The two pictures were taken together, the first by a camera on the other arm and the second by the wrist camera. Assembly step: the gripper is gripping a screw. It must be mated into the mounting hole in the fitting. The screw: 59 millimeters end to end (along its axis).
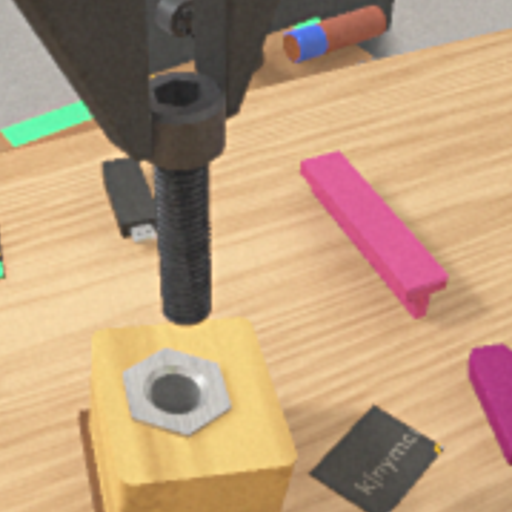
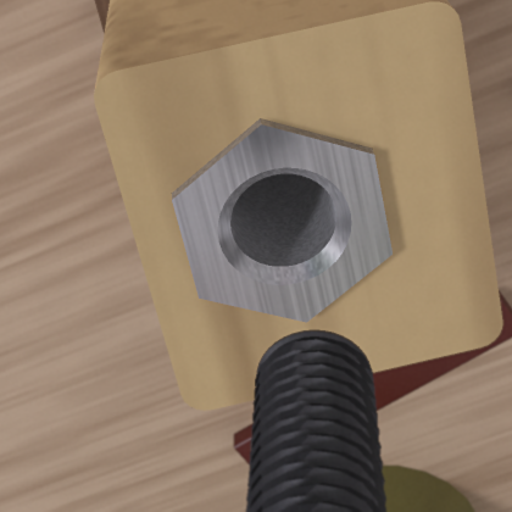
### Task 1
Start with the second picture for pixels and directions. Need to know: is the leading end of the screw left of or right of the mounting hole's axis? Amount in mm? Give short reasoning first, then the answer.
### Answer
Leading end at (314, 376), mounting hole at (285, 227)
Gap along the axis ≈ 28.8 mm
Pushed straight in, it lands at (285, 228)
Its miss has a component of 0.6 px right
Scale that way ≈ 8.09 px/mm
Offset = 0.6 / 8.09 = 0.1 mm
Answer: 0.1 mm right
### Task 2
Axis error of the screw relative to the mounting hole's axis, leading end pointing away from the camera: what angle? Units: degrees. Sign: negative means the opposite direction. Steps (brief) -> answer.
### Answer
Leading end at (314, 376)
10 mm back along its center line: (315, 446)
If it were straight, that would be at (327, 447)
The difference has a component of 2.9 px closer to the camera
At about 8.68 px/mm, that's 2.9 / 8.68 = 0.3 mm
Its rear end leans asin(0.3 / 10) = 2° that way, so its leading end points farther from the camera
Answer: 2
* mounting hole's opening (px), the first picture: (176, 389)
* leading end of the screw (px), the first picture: (186, 309)
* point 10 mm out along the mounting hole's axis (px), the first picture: (179, 363)
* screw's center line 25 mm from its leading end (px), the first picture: (183, 226)
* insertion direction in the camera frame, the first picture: [-0.10, 0.80, 0.60]
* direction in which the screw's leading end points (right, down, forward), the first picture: [0.02, 0.81, 0.59]
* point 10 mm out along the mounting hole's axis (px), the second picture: (293, 272)
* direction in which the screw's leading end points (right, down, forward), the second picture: [0.00, -0.37, 0.93]
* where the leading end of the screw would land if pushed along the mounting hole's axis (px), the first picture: (176, 389)
